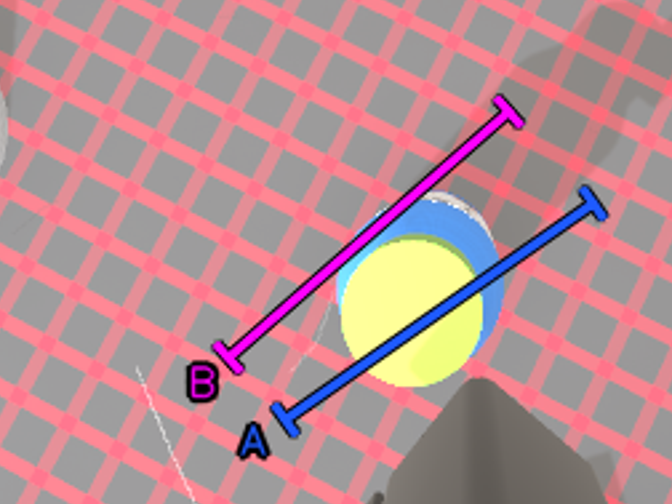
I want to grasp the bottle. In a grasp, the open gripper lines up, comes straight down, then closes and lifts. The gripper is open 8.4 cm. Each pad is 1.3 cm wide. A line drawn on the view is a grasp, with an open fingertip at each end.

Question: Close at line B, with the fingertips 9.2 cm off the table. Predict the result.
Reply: It slips out as the fingers close.
